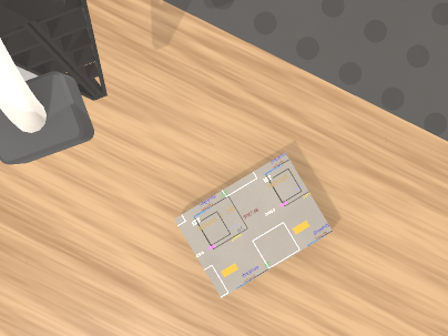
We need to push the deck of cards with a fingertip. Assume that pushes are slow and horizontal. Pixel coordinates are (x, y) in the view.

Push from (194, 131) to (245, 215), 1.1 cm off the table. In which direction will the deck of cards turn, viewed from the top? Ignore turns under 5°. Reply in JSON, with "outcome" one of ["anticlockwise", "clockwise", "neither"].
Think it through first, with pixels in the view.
In the view, it goes mostly down.
The center of mass is at (254, 225).
The push's line passes through the center of mass.
Pushing down, through the center of mass, slides it with almost no turn.
Answer: {"outcome": "neither"}
